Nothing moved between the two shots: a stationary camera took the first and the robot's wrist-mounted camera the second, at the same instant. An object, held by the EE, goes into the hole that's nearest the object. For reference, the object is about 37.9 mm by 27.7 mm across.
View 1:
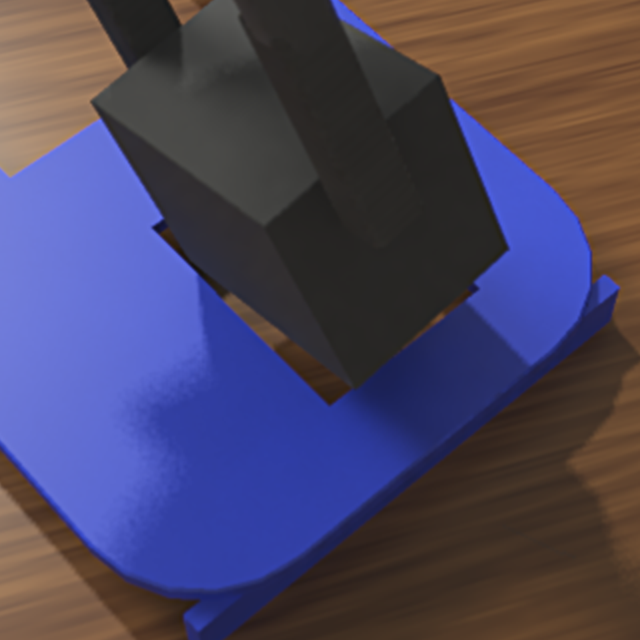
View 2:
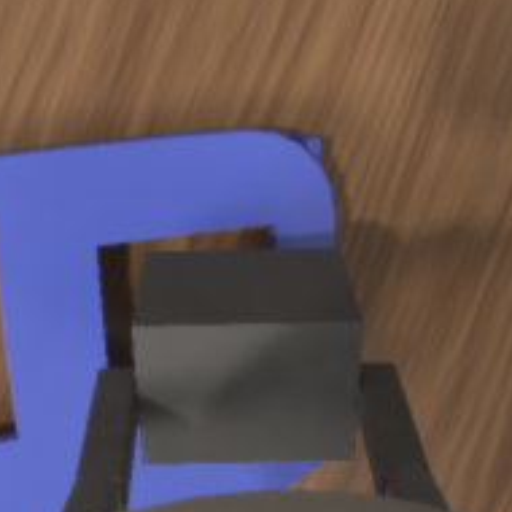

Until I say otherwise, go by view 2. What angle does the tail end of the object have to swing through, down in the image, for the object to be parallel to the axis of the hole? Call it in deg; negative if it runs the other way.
-9
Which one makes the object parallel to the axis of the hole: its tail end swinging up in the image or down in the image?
Up
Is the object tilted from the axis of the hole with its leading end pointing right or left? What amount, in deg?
19° right
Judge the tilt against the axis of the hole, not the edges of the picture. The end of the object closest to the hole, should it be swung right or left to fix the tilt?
It should be swung left.
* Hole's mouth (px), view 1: (314, 257)
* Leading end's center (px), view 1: (344, 255)
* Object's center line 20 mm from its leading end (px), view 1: (292, 156)
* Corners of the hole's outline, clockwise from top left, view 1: (150, 227), (301, 122), (480, 288), (329, 407)
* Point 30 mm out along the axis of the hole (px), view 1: (312, 131)
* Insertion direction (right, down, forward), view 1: [-0.04, 0.49, 0.87]
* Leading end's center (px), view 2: (243, 313)
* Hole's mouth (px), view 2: (192, 300)
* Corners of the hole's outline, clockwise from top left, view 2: (96, 246), (275, 223), (279, 350), (107, 379)
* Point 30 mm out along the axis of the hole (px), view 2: (245, 344)
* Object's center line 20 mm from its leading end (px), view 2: (246, 361)
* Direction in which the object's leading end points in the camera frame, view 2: [0.00, -0.48, 0.88]
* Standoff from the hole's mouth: 10.2 mm
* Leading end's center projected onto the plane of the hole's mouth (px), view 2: (225, 299)
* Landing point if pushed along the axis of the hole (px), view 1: (343, 294)
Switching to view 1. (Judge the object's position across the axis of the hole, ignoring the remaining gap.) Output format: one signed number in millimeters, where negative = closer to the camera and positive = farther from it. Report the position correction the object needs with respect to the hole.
6.1
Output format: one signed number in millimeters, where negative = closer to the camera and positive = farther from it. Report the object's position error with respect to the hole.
-6.1
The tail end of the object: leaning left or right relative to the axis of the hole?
Left
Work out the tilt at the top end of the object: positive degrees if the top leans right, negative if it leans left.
-19°
